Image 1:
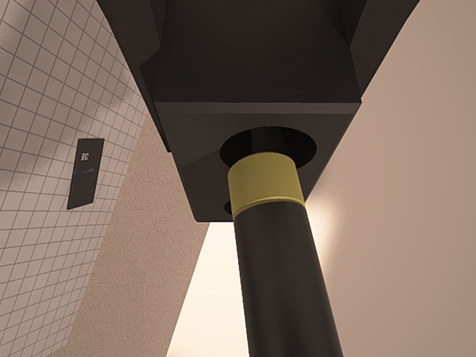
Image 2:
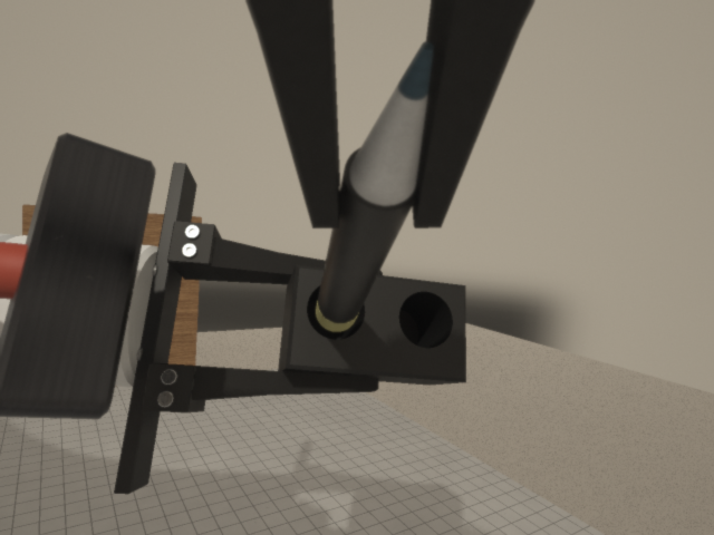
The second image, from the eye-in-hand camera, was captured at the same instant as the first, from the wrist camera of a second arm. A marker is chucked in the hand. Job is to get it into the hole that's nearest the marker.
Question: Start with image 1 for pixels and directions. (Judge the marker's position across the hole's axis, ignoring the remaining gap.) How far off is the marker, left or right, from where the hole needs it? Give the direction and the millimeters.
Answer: 1.7 mm left

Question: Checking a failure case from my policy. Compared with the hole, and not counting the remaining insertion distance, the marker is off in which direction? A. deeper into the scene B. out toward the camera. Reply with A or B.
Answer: B

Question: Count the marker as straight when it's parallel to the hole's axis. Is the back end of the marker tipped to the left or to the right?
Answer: right

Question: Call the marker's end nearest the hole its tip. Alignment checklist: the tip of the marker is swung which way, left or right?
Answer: left

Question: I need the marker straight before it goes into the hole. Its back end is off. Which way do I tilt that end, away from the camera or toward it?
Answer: Away from the camera.
